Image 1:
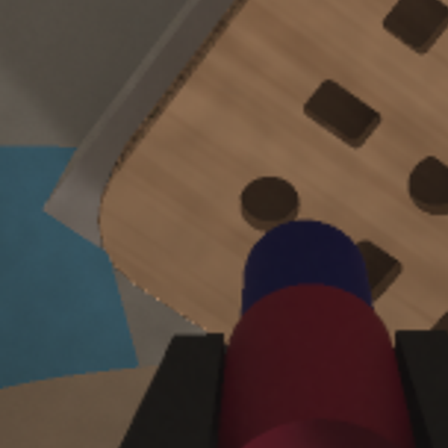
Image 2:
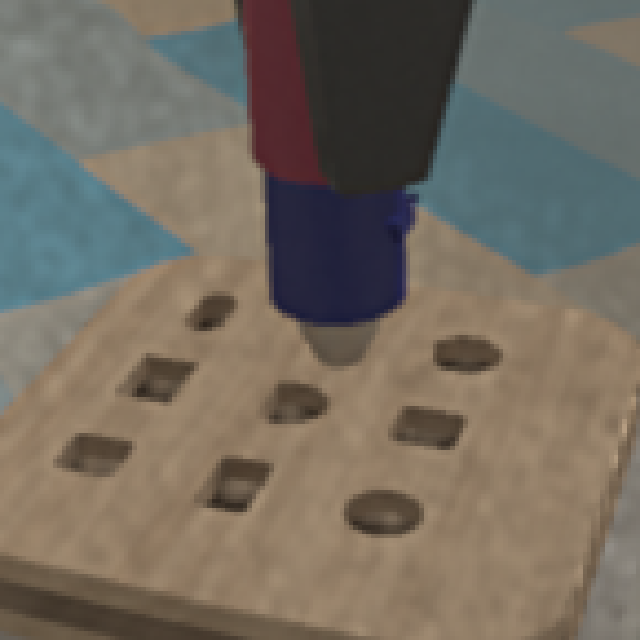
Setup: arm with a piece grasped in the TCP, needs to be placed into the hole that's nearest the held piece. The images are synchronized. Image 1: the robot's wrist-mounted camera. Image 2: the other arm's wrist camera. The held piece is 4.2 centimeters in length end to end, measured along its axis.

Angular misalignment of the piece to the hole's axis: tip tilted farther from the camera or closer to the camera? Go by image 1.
farther
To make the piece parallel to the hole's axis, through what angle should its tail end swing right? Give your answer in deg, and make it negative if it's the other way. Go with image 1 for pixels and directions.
0
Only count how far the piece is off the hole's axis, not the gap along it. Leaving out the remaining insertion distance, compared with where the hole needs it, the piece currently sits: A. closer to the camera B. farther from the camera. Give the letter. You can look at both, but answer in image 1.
A
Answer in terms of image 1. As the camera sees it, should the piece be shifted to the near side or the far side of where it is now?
the far side
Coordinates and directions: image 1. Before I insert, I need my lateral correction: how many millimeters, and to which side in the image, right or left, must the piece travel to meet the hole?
4 mm, left
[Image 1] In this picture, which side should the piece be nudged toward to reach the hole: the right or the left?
It should be nudged toward the left.
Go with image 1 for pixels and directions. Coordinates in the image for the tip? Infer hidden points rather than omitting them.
(303, 245)
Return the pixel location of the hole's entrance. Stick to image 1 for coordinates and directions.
(269, 204)
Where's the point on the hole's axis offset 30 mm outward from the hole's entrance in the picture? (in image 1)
(268, 331)
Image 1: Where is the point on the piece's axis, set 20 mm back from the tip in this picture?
(308, 341)
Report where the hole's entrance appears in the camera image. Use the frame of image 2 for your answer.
(383, 512)
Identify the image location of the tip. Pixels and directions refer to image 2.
(340, 355)
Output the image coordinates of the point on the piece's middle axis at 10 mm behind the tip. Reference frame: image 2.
(337, 270)
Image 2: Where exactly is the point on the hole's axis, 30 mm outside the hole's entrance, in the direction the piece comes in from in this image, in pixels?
(389, 264)
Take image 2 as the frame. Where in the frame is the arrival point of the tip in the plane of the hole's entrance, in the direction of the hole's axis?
(339, 497)
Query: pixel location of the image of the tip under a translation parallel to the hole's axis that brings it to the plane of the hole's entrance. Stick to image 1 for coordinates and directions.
(298, 181)
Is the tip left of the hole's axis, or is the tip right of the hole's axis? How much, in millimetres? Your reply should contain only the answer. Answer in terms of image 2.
5 mm left
